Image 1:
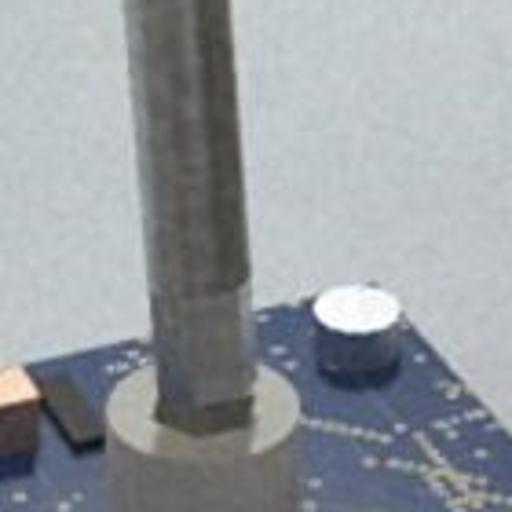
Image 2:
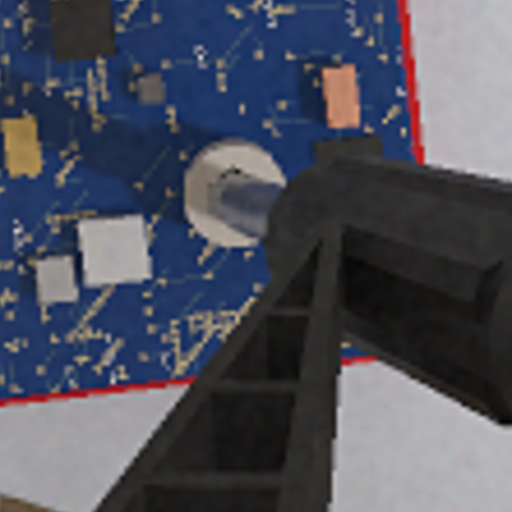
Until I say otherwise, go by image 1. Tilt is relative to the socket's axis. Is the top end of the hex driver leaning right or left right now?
Left
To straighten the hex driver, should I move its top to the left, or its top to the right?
Top to the right
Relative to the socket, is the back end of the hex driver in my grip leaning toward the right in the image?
No
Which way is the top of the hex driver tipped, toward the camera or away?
away
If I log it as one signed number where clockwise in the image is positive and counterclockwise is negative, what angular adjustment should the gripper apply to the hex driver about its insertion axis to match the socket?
-6°
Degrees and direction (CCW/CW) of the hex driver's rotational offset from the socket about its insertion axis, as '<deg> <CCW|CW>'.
6 CW
